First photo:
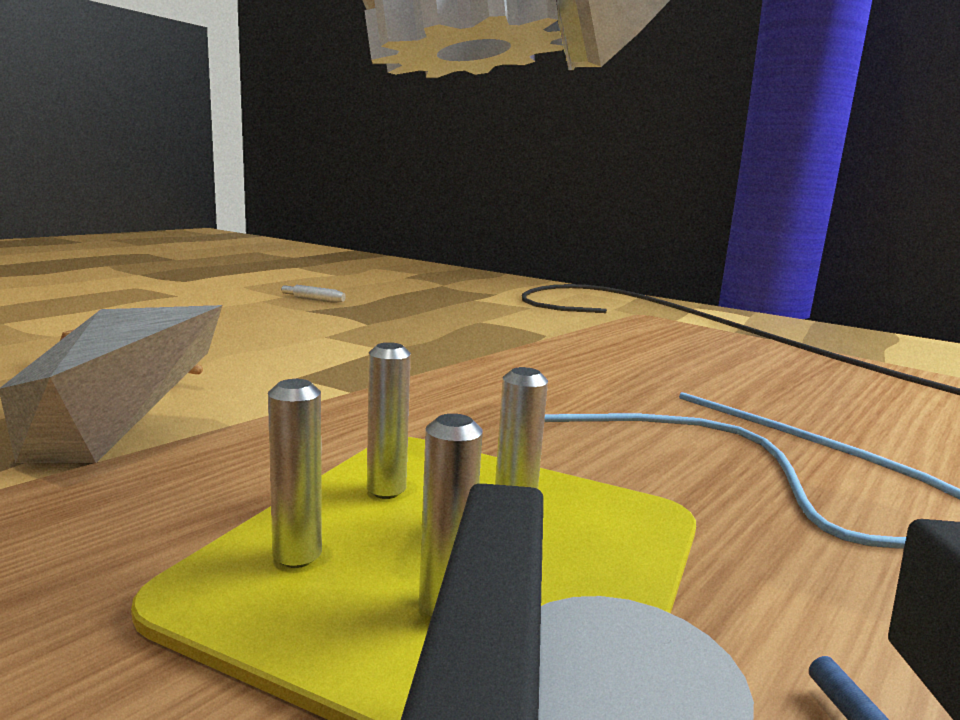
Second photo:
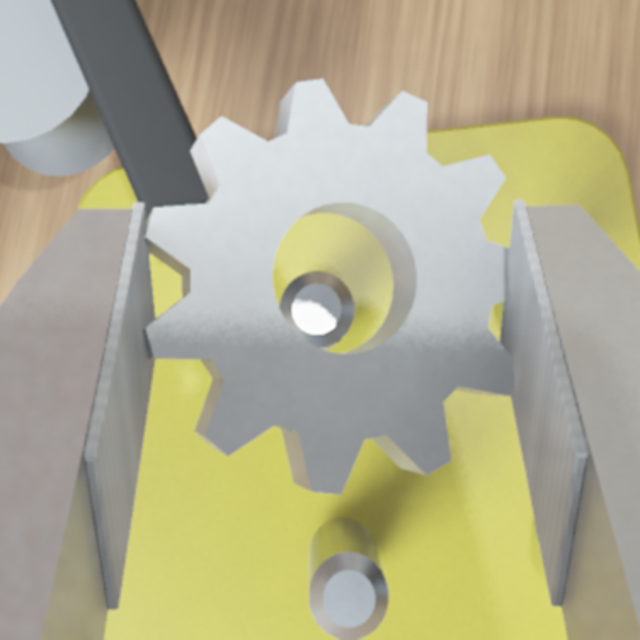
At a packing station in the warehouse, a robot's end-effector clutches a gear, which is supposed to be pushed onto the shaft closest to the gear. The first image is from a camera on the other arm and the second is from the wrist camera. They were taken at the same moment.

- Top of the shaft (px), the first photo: (454, 419)
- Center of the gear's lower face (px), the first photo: (473, 50)
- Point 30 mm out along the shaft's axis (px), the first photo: (462, 265)
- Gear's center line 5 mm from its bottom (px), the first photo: (470, 18)
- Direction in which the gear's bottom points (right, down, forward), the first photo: [0.12, 0.98, 0.18]
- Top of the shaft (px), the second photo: (316, 308)
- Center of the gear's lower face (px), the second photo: (326, 283)
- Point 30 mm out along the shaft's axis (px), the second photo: (317, 296)
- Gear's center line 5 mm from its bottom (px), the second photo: (338, 278)
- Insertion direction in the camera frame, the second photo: [0.00, 0.28, 0.96]
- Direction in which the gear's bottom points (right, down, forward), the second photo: [-0.20, 0.28, 0.94]
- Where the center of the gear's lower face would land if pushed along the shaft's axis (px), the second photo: (321, 315)
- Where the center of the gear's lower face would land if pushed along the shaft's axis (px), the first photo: (454, 417)
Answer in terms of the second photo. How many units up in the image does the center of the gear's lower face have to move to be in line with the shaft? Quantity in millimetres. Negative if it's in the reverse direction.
+0.9
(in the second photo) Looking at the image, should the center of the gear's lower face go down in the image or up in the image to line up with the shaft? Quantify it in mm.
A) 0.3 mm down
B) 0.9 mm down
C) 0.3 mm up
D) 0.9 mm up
D
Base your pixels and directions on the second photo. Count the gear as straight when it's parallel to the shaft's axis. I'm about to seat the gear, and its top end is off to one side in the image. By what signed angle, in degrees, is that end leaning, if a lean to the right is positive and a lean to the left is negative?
12°
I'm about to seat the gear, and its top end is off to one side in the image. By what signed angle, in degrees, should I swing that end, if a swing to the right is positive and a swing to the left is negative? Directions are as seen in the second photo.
-12°
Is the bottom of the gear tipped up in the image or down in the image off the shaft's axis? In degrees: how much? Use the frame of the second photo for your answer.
0 degrees
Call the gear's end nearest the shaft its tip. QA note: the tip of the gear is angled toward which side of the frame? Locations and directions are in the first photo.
Right
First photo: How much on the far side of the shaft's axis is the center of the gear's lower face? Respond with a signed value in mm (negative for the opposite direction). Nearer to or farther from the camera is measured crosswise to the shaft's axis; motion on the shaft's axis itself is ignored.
+1.1
